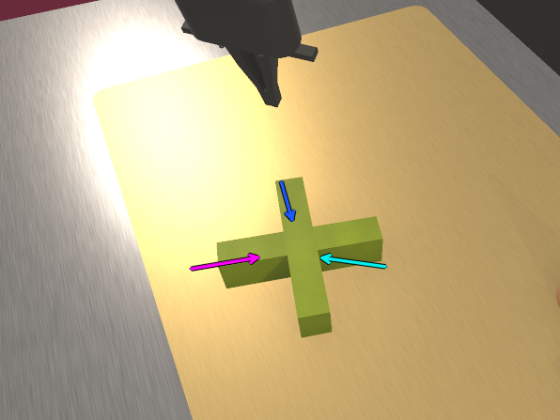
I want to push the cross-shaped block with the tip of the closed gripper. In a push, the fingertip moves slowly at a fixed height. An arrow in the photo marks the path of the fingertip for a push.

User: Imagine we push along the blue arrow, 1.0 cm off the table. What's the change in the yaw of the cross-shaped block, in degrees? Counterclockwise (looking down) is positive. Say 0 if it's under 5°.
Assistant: 0
